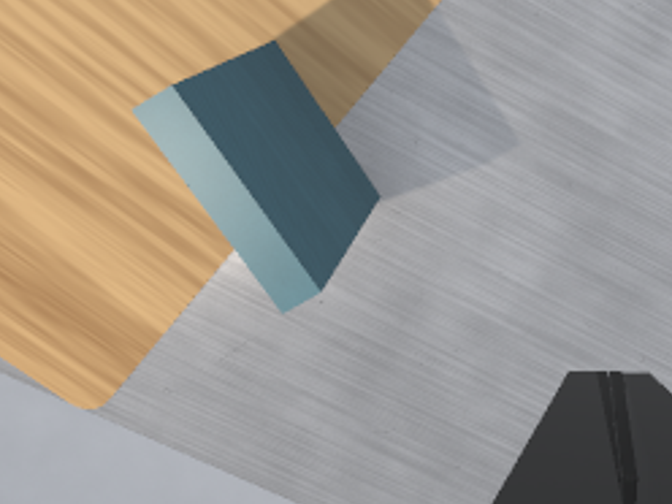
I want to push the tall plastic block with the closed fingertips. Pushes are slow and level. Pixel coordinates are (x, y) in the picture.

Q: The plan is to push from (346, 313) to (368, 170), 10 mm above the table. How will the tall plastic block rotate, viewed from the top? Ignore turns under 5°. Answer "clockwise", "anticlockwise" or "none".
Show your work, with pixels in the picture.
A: In the picture, it goes mostly up.
The center of mass is at (278, 160). Projected to the push's height, it's at (306, 136).
The push's line passes right of the center of mass.
Pushing up, right of the center of mass, turns it counterclockwise.
Answer: anticlockwise
